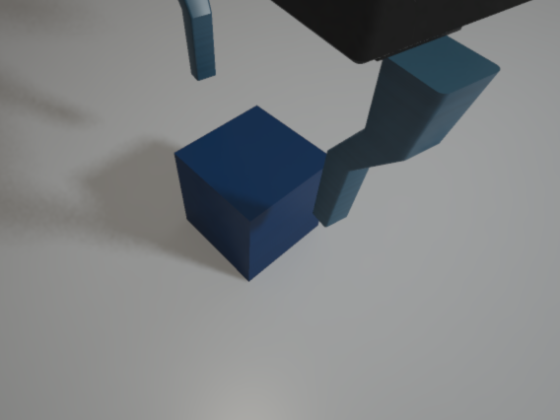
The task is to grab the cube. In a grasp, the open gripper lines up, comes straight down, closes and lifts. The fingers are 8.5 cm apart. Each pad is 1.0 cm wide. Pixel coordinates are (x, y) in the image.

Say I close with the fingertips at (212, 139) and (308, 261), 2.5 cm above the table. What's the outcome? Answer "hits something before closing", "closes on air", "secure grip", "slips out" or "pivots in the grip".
secure grip
